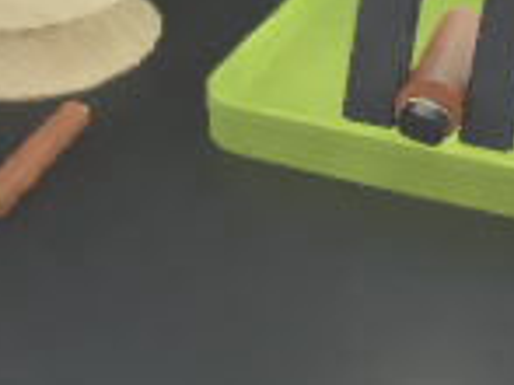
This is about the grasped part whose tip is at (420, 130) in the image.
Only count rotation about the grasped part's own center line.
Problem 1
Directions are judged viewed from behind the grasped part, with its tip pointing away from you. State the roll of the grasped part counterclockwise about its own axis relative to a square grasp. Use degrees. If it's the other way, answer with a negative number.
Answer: 9
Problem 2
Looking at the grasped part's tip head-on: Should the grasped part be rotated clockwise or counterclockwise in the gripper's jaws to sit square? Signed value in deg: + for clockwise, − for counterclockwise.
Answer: -9
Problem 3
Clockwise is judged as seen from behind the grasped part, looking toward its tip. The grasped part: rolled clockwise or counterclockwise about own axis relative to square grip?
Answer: Counterclockwise
